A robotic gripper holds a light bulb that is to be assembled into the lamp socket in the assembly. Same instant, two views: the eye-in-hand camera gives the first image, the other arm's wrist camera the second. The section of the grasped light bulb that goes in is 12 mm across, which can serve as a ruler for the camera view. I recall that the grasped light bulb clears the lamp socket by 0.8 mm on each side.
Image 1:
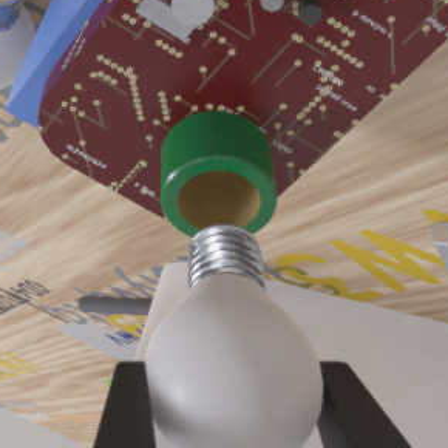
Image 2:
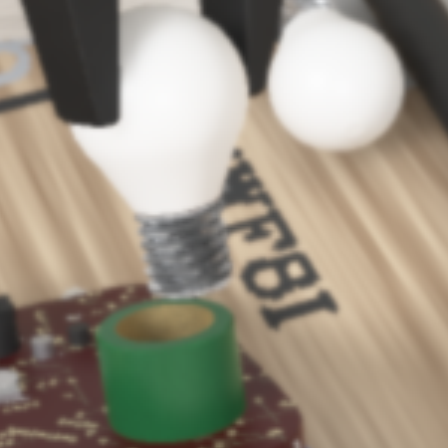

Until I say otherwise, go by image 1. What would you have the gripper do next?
Tilt the light bulb's rear end 3° further from the camera, pivoting on its leading end. Shift the light bulb 5 mm nearer to the camera. Then guide it straight in.
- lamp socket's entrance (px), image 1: (218, 202)
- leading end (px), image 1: (224, 250)
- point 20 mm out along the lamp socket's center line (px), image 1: (224, 292)
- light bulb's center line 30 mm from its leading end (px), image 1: (231, 400)
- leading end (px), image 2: (192, 284)
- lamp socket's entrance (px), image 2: (164, 322)
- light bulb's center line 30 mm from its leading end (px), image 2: (151, 69)
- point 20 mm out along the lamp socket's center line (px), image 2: (144, 182)
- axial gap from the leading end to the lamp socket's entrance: 6 mm
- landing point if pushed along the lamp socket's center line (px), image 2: (198, 325)
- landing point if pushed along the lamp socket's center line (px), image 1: (222, 225)
